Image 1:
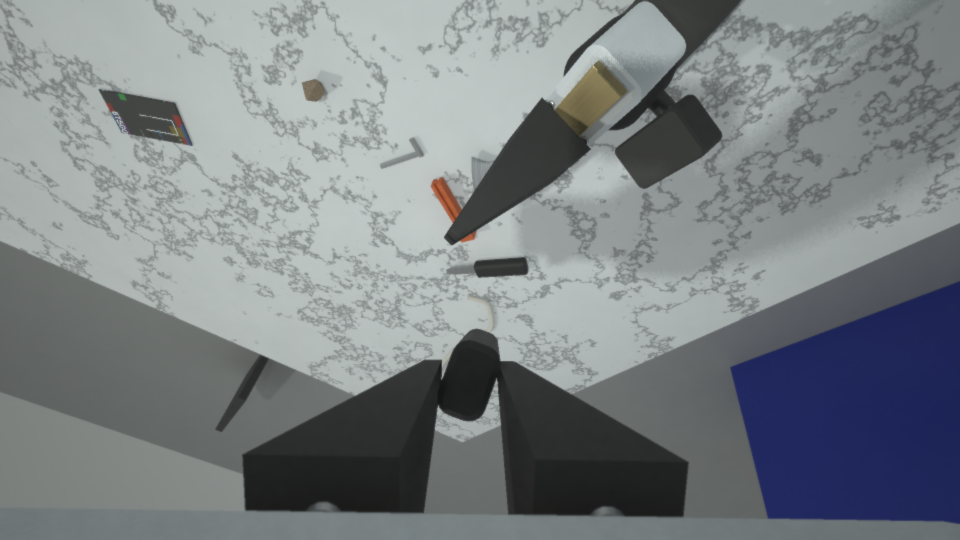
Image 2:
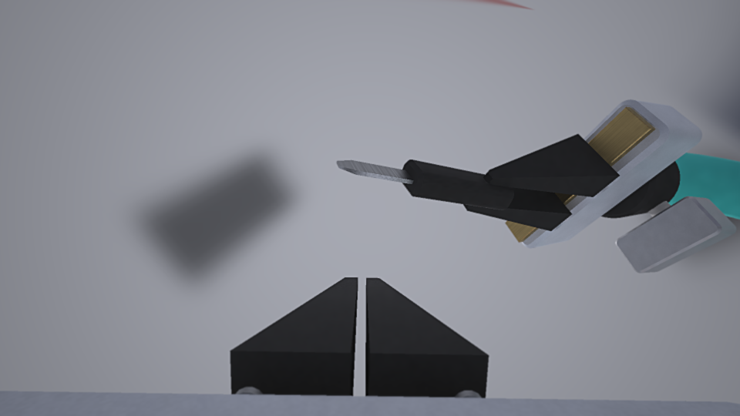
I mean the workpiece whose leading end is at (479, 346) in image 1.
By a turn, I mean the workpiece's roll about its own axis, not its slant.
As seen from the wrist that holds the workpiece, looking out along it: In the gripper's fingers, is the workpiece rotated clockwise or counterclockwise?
Clockwise
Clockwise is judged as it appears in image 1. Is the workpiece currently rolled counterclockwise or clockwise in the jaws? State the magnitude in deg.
Clockwise, 19°
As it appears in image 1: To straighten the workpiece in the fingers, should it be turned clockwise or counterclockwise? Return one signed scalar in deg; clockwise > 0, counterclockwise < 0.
-19
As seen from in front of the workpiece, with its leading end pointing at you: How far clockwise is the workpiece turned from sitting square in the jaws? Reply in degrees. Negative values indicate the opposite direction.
-19
